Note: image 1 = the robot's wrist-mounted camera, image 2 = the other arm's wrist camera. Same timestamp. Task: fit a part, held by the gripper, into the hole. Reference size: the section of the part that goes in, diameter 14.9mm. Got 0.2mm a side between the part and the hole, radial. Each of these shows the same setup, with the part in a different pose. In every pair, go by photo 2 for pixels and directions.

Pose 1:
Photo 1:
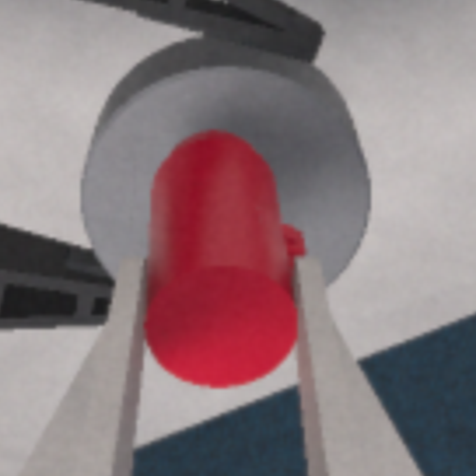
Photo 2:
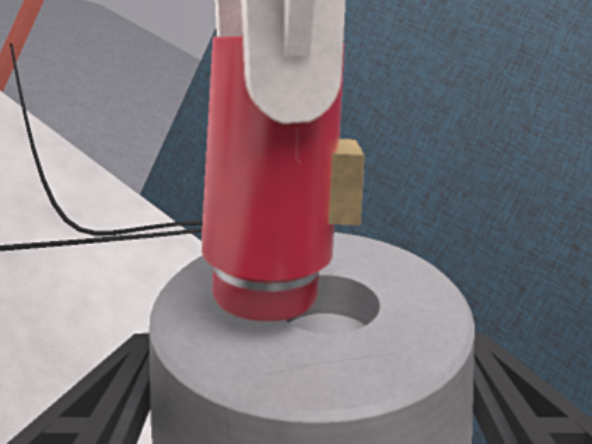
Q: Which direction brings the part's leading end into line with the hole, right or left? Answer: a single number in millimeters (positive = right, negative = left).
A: +9.0

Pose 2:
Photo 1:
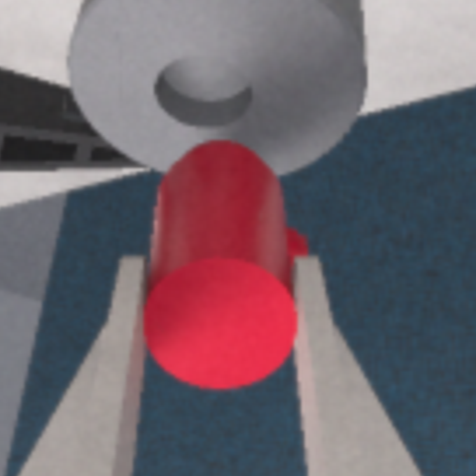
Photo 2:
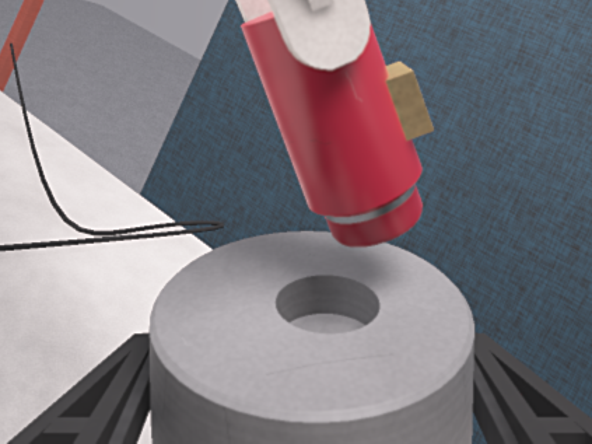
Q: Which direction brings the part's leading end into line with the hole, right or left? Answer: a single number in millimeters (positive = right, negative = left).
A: -7.4

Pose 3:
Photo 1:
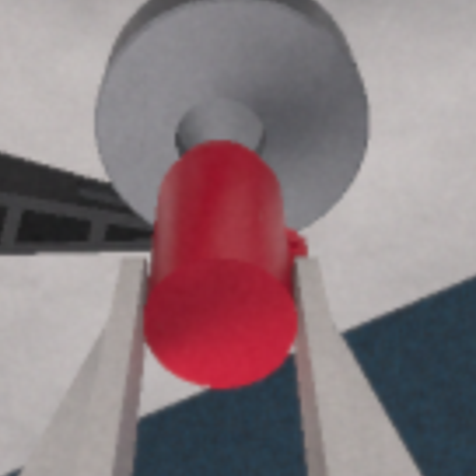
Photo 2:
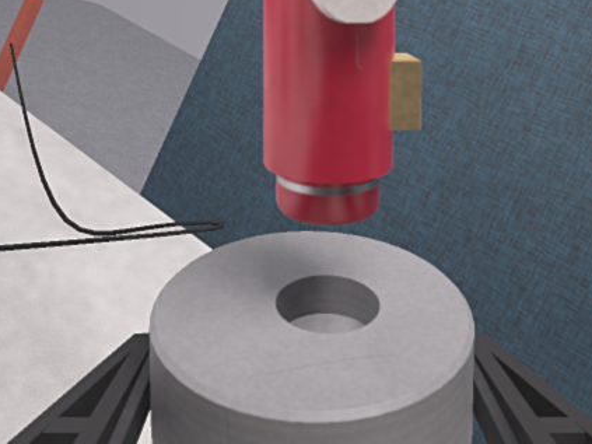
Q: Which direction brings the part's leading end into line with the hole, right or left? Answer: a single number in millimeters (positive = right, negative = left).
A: 0.0

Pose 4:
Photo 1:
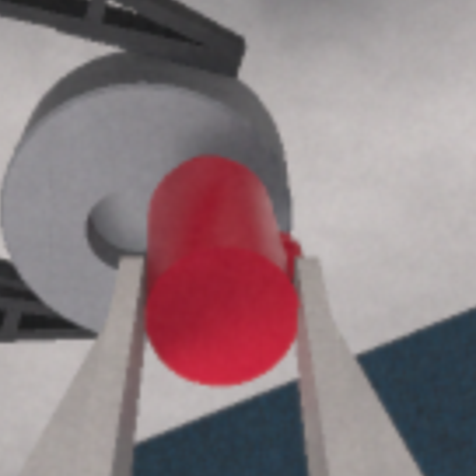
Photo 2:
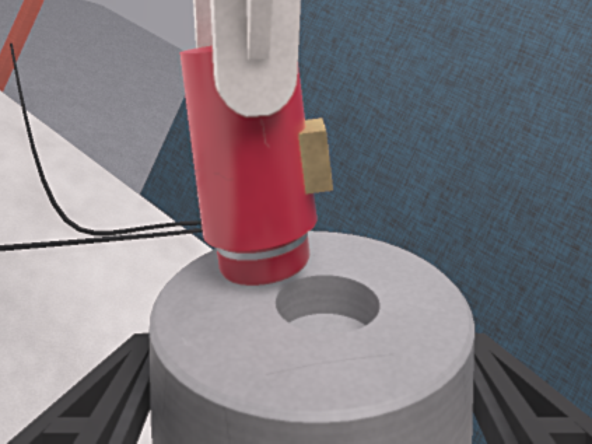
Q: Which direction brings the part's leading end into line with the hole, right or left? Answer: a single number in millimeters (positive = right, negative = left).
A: +9.6

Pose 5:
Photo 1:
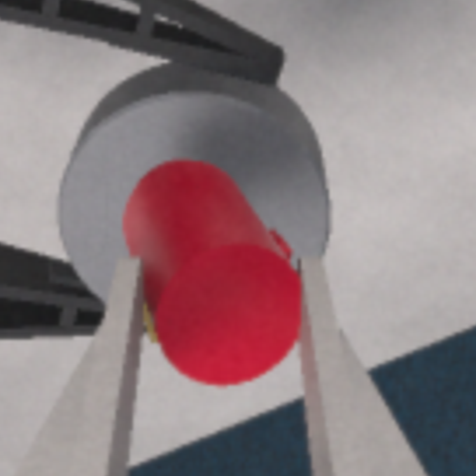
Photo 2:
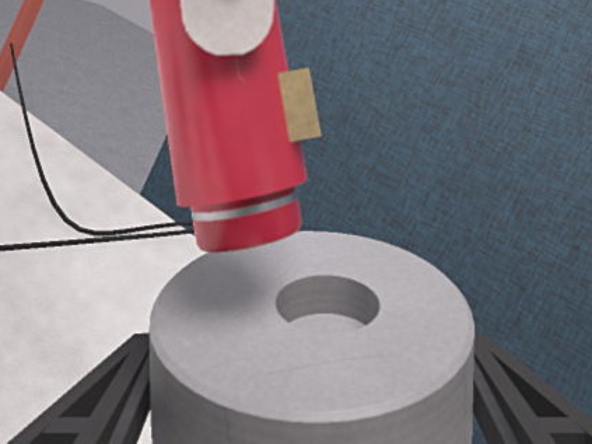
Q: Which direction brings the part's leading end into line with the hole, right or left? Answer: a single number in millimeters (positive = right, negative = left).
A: +11.0

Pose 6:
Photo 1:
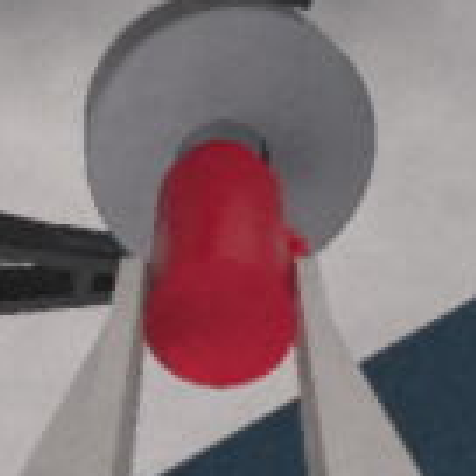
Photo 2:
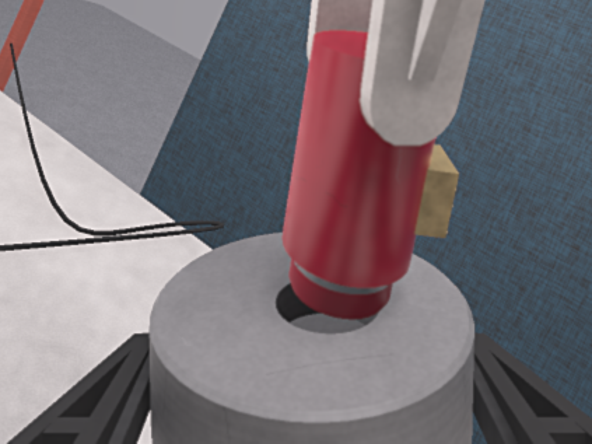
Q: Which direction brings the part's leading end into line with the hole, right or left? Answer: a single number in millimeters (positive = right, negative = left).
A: -1.6
